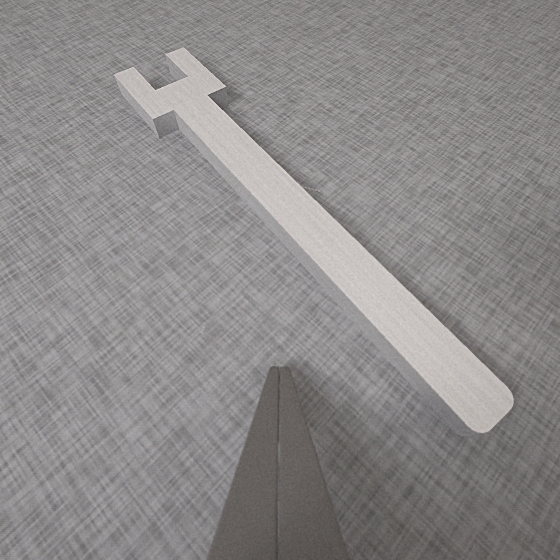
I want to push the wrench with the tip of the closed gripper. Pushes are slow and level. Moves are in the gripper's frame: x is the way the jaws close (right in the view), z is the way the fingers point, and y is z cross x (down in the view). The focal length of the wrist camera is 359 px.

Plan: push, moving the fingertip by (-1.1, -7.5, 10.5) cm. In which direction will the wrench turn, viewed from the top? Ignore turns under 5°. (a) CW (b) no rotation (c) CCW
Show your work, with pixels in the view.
The push goes from (279, 371) to (260, 133).
In the view, it goes mostly up.
The center of mass is at (261, 183).
The push's line passes through the center of mass.
Pushing up, through the center of mass, slides it with almost no turn.
Answer: b

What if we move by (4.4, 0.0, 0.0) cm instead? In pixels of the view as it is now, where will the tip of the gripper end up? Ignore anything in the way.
(396, 372)
